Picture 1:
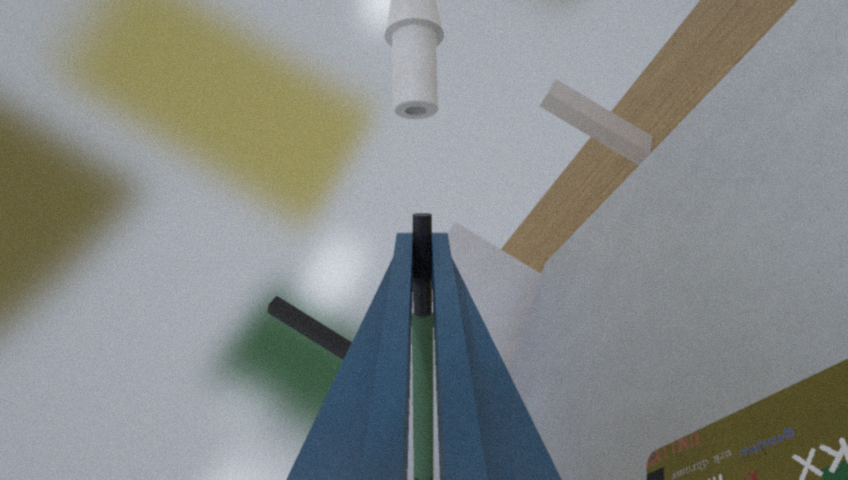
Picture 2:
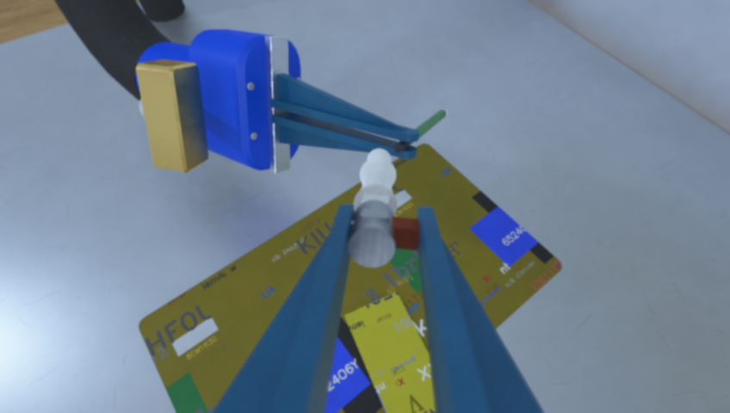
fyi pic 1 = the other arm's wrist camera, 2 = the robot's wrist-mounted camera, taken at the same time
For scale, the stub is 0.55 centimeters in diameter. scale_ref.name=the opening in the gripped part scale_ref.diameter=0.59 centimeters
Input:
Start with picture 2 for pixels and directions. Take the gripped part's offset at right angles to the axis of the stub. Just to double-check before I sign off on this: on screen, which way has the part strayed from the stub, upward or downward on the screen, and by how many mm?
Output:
Upward, 1 mm
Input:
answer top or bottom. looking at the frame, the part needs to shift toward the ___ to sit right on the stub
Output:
bottom
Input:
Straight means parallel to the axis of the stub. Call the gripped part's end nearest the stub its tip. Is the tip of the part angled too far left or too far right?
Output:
Too far left
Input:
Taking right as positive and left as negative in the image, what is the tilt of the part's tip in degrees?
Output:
-20.1°
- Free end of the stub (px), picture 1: (422, 214)
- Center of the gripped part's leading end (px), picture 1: (416, 111)
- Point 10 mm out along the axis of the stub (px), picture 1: (421, 178)
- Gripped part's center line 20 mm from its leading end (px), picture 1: (414, 40)
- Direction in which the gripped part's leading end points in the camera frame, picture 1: [0.02, 0.99, -0.12]
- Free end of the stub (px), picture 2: (398, 148)
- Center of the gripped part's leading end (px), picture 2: (379, 159)
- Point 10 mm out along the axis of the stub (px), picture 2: (392, 153)
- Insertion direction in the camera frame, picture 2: [0.40, -0.38, 0.83]
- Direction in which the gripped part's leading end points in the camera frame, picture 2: [0.06, -0.43, 0.90]
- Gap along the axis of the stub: 28 mm
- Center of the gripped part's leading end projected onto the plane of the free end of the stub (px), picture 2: (397, 145)
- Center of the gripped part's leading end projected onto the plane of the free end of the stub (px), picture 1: (416, 214)
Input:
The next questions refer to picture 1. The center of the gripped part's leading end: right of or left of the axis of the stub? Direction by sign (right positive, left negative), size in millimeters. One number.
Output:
-1
